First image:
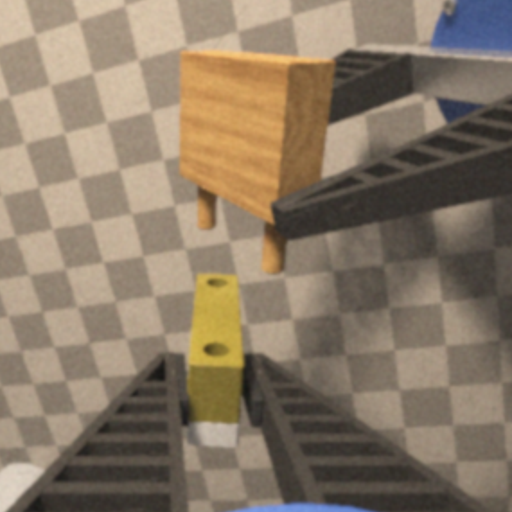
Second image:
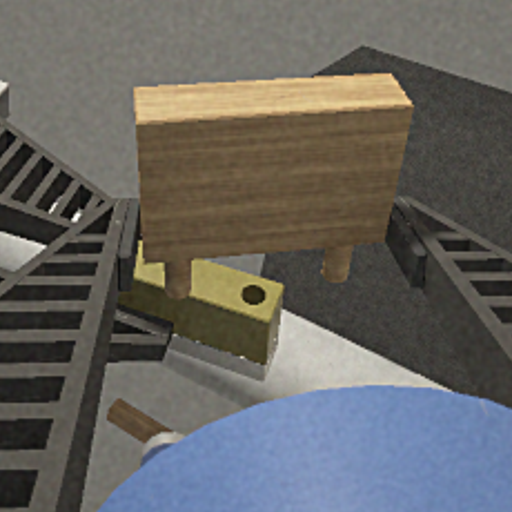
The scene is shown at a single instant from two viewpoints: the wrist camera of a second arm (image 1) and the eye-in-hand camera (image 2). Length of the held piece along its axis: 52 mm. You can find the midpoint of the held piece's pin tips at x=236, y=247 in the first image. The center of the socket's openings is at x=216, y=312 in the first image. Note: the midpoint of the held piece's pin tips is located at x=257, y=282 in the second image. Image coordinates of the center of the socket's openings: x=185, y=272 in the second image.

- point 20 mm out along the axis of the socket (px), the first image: x=219, y=241
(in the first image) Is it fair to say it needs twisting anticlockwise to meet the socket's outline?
No
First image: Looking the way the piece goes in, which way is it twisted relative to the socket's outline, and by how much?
Counterclockwise, 30°
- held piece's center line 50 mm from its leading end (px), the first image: x=246, y=62
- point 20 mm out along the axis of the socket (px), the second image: x=184, y=214
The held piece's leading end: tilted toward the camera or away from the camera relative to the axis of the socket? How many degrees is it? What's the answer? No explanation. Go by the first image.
0 degrees
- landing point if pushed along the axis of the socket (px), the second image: x=255, y=313
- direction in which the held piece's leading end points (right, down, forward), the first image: [0.00, 0.91, 0.42]
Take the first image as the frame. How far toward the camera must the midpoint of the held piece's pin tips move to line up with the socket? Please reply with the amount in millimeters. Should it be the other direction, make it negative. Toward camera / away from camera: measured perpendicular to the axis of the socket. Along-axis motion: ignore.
20.7
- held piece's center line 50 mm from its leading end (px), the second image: x=271, y=103
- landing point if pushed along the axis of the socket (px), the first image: x=234, y=280
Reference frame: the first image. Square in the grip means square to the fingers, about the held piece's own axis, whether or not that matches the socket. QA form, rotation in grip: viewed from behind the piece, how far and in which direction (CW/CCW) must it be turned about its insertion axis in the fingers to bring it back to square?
6° CW
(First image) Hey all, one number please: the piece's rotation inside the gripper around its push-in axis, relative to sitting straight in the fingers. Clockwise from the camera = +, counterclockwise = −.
-6°
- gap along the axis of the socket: 10.6 mm
